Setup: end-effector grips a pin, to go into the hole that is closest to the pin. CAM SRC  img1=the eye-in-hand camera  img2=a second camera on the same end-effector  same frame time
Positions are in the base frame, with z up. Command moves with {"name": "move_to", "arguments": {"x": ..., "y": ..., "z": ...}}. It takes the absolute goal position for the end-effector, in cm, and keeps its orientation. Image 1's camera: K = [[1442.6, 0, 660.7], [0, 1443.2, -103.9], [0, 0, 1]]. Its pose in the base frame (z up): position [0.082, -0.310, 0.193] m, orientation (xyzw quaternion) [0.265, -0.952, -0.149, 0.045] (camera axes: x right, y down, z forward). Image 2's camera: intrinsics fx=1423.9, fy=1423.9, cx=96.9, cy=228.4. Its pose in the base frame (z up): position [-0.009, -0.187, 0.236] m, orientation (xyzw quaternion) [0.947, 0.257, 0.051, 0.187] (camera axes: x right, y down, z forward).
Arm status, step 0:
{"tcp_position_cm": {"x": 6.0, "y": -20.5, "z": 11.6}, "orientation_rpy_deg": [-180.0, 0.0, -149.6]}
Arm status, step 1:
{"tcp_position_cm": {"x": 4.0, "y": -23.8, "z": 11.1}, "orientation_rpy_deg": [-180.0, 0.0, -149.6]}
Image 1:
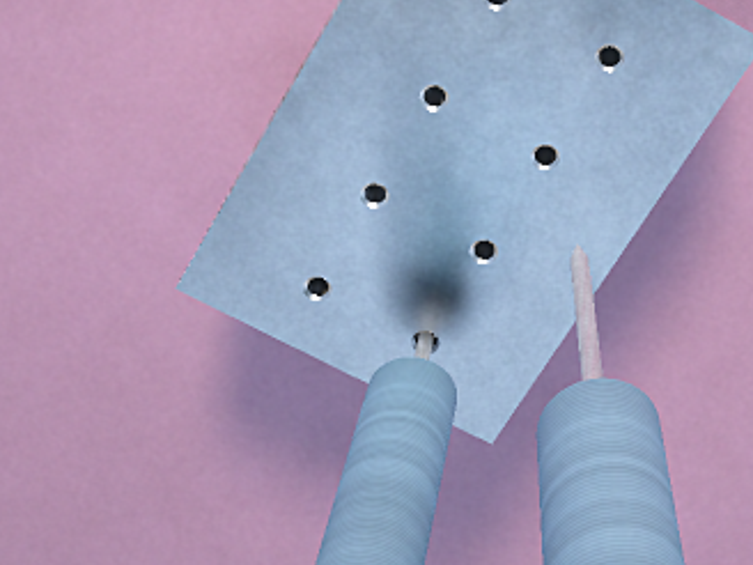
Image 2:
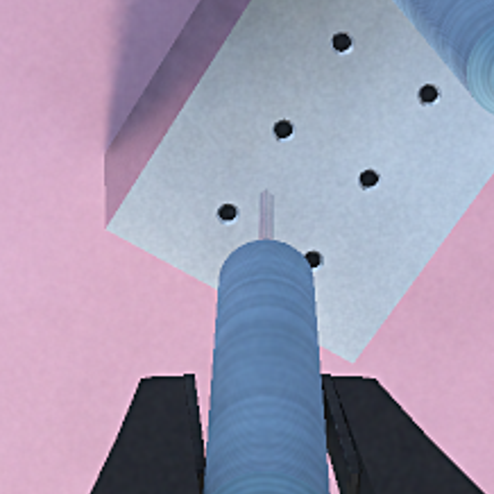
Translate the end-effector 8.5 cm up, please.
{"name": "move_to", "arguments": {"x": 4.0, "y": -23.8, "z": 19.6}}
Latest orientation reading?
[-180.0, 0.0, -149.6]
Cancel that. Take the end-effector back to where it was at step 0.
{"name": "move_to", "arguments": {"x": 6.0, "y": -20.5, "z": 11.6}}
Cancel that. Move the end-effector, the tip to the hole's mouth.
{"name": "move_to", "arguments": {"x": 4.4, "y": -23.4, "z": 8.9}}
